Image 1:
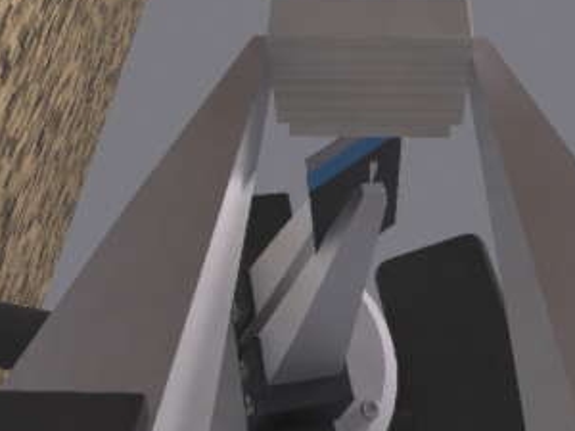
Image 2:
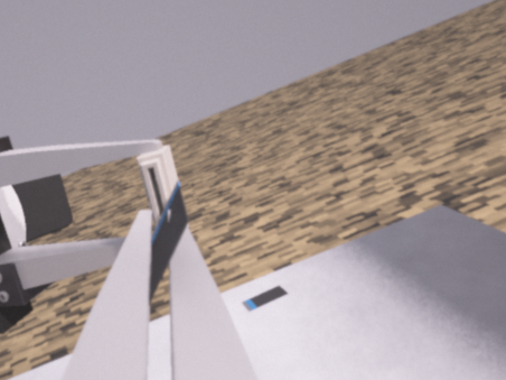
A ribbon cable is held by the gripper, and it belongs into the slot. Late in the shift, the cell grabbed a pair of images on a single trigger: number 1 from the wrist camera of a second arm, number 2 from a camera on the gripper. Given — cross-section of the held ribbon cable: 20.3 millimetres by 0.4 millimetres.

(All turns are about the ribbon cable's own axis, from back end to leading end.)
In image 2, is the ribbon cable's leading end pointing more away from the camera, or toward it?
Away

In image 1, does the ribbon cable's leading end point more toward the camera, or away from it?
Toward

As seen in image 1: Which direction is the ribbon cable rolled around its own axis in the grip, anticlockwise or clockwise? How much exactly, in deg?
Anticlockwise, 24°
